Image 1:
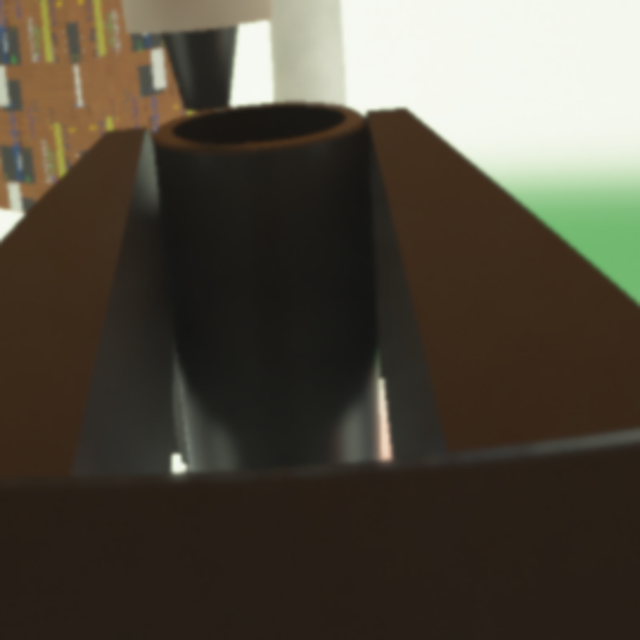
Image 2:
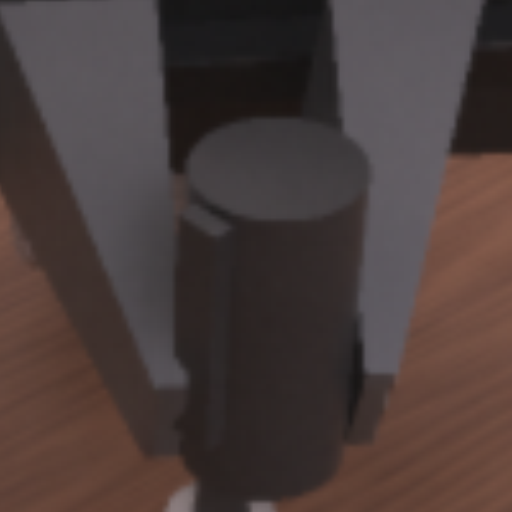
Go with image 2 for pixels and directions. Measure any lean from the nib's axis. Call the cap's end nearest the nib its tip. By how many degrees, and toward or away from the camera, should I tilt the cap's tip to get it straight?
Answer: 3 degrees, toward the camera.
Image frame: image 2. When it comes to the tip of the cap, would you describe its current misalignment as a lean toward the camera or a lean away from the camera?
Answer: Away
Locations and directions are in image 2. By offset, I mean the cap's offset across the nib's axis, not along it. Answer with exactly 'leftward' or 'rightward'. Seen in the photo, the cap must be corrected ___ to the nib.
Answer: leftward
